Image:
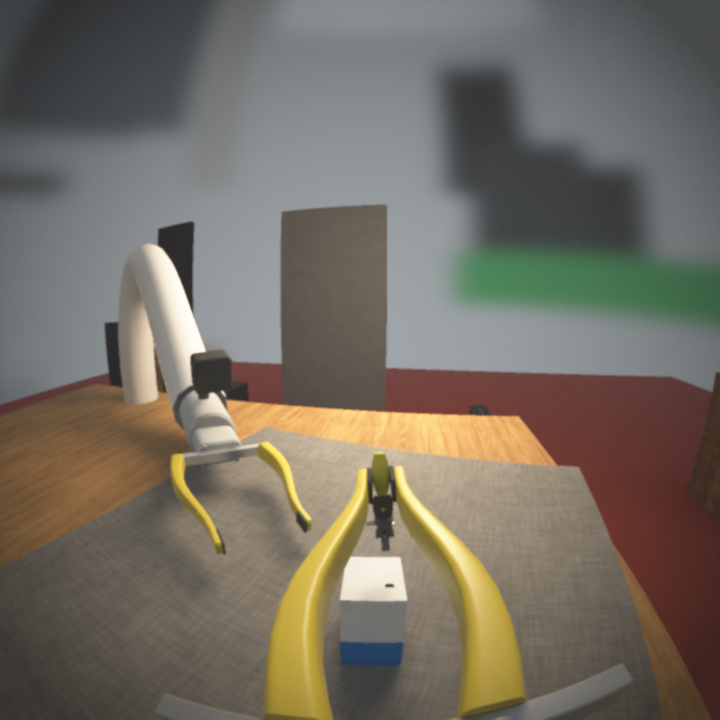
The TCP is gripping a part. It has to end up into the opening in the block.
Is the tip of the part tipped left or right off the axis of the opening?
Right

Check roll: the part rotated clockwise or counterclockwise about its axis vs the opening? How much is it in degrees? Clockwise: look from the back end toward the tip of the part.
Unclear from this view: somewhere between 47° clockwise and 6° counterclockwise. I'd look again from closer, or from another side.

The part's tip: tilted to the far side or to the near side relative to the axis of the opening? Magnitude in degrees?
Far side, 11°

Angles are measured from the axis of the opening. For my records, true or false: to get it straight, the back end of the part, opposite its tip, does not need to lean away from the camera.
False

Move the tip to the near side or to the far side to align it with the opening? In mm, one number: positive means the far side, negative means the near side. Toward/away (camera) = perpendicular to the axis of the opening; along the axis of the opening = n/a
-8.8

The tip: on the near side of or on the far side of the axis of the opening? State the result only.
Far side
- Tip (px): (385, 549)
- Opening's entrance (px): (389, 585)
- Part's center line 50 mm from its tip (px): (380, 466)
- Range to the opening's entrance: 18.6 cm
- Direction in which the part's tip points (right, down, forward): [0.08, 0.99, 0.11]
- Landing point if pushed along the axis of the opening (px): (384, 576)
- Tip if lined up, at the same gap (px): (391, 557)
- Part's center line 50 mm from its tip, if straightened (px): (388, 459)
